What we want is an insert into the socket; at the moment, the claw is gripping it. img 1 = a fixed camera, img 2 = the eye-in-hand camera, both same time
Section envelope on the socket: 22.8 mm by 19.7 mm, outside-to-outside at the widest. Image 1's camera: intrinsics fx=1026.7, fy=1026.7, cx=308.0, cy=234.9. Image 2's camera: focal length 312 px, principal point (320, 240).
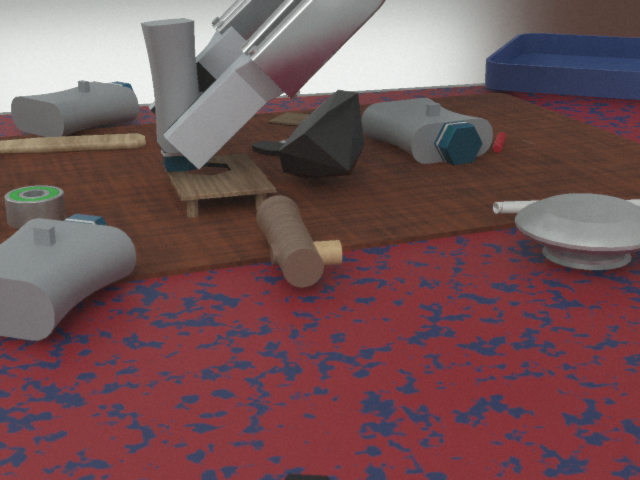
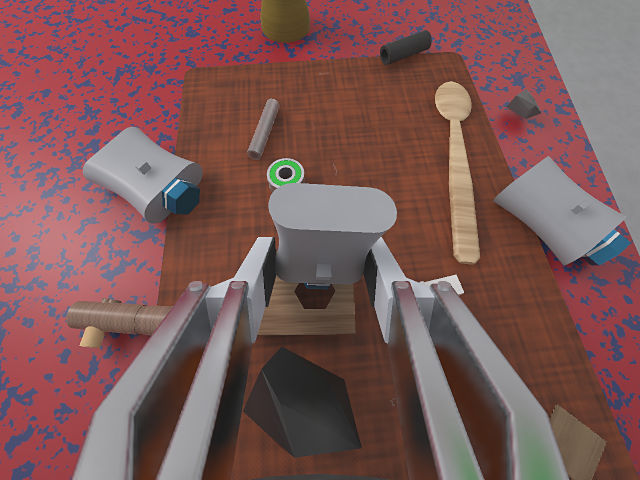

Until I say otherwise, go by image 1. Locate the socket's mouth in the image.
(208, 168)
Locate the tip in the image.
(185, 166)
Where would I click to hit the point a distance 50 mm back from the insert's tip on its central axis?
(171, 57)
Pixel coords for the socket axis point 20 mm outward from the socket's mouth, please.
(206, 126)
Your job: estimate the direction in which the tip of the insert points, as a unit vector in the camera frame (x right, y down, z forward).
[0.10, 0.96, 0.26]
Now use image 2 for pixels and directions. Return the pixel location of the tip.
(317, 272)
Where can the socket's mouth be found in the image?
(314, 291)
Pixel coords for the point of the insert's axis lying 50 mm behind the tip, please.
(328, 228)
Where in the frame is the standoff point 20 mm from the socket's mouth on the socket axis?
(314, 280)
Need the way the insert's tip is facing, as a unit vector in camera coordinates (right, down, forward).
[-0.10, 0.47, 0.88]
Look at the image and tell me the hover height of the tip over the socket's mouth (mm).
1.3 mm
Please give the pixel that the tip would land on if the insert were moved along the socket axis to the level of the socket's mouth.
(317, 273)
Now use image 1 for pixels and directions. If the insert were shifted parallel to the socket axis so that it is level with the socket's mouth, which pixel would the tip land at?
(186, 169)
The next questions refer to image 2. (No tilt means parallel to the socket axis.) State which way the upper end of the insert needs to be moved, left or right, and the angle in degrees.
Left, 6 degrees
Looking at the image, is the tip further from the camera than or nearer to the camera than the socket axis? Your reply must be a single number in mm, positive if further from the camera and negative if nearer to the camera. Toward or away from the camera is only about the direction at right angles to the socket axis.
9.9
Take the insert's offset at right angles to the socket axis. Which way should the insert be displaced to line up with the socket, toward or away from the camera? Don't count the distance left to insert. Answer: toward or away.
toward
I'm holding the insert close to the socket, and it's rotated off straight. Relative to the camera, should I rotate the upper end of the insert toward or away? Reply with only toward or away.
toward
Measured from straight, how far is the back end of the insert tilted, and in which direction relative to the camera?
4°, away from the camera
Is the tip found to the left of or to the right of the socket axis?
Right
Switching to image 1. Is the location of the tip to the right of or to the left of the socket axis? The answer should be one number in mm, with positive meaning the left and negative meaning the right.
10.1
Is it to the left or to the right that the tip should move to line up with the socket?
Right
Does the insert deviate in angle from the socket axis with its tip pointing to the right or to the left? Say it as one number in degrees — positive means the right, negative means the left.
5
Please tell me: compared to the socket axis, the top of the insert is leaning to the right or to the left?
Left
